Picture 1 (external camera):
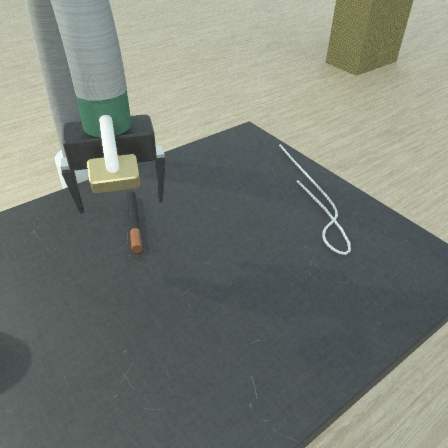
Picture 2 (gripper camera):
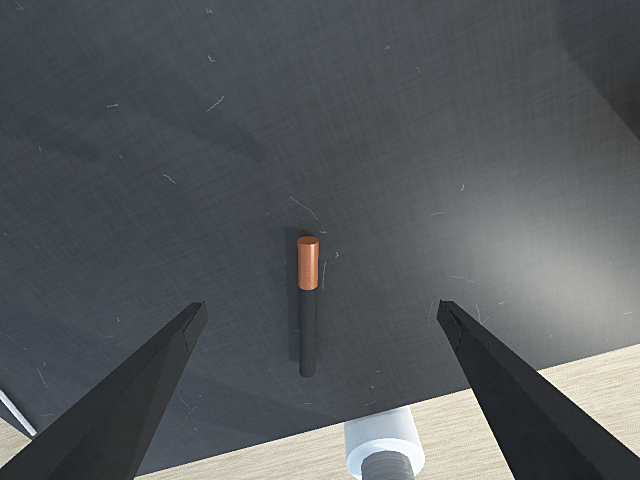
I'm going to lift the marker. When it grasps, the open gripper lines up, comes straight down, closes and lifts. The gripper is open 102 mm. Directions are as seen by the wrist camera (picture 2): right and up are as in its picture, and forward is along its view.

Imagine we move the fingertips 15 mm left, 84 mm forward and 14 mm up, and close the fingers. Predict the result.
The fingers miss it, and close on air.

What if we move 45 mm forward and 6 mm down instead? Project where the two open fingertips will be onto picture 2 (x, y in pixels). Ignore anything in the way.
(237, 301) and (405, 300)

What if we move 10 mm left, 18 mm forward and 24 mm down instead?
(201, 347) and (401, 346)
